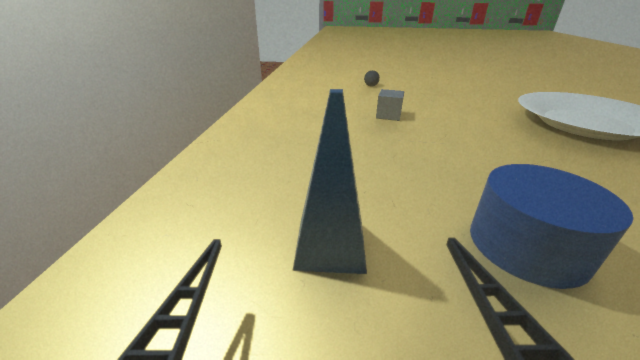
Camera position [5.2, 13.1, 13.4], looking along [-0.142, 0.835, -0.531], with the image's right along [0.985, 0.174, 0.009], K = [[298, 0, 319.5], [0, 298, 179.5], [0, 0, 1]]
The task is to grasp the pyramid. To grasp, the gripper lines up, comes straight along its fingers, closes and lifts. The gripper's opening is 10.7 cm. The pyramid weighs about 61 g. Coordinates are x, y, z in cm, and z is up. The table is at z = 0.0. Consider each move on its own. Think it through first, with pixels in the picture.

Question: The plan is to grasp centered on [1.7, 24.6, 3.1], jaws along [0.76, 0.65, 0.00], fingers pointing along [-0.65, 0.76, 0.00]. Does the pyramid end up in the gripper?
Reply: Open fingertips: [181, 265] and [370, 196]
Their height above the table: 3.1 cm
Way in: clear.
The fingers overlap it by 1.8 cm from their tips.
They meet a corner or a slope.
That's too steep for friction to hold.
Answer: No

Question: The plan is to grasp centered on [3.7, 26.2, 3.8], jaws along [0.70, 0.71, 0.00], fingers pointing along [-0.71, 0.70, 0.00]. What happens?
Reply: Open fingertips: [240, 240] and [400, 172]
Their height above the table: 3.8 cm
Way in: a finger hits the cylinder at [537, 229].
Answer: A finger hits the cylinder on the way in.
